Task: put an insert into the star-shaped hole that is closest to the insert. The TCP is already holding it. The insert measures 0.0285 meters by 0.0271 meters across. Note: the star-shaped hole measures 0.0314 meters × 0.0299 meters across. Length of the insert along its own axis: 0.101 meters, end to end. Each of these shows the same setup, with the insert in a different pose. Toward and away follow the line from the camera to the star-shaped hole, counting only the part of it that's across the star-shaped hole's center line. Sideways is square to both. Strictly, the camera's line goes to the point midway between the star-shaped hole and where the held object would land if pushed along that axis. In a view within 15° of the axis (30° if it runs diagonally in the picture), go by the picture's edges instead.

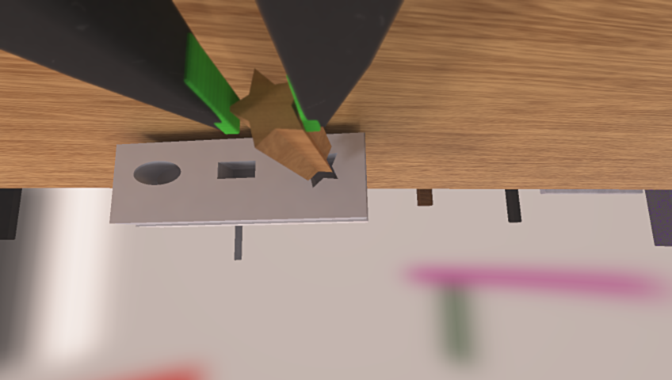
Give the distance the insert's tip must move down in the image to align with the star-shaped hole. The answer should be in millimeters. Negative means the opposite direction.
2
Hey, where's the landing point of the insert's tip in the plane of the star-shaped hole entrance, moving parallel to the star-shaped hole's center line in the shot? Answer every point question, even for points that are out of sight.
(317, 164)
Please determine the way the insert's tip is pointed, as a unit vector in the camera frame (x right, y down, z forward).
[0.09, 0.08, 0.99]

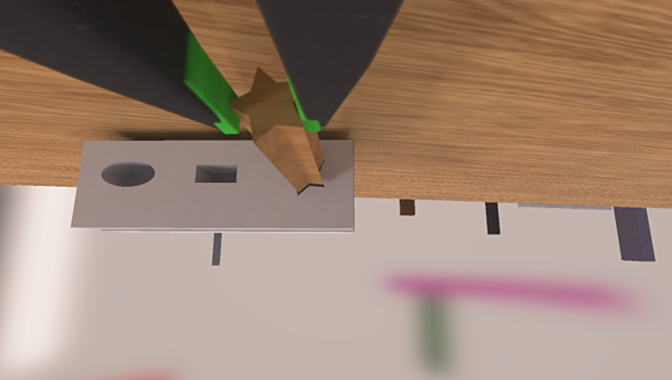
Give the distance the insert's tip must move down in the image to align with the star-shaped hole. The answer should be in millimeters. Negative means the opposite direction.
1
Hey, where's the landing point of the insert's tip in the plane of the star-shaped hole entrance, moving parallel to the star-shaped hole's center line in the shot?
(306, 172)
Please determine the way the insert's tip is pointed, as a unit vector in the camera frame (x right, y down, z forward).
[0.03, 0.17, 0.98]

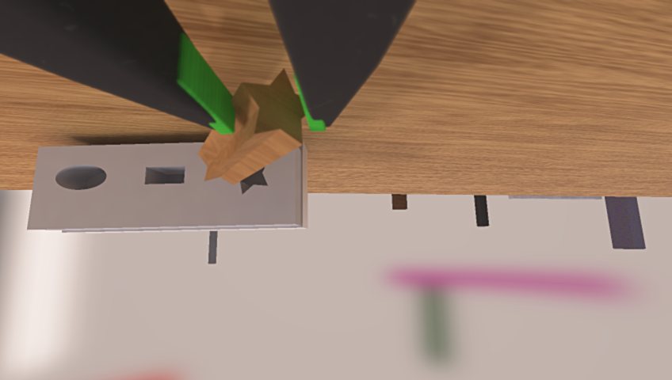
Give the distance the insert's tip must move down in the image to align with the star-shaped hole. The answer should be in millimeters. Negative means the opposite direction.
0
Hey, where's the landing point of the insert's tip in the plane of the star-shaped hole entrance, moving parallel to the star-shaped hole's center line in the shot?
(235, 173)
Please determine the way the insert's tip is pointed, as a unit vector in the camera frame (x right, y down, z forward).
[-0.54, 0.13, 0.83]

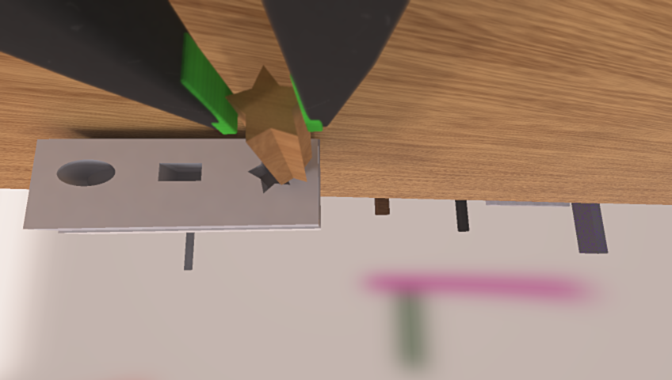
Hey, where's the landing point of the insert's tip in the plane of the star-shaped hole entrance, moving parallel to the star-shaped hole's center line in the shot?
(293, 168)
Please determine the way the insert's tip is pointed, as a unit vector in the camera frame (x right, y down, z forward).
[-0.06, 0.13, 0.99]

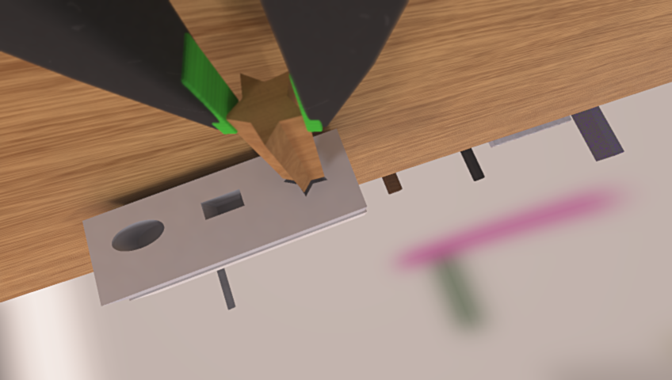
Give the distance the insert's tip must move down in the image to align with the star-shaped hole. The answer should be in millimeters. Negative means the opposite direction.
0
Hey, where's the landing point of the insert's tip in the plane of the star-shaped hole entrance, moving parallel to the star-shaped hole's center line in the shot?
(305, 174)
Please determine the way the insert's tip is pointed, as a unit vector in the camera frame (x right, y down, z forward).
[0.02, 0.17, 0.99]
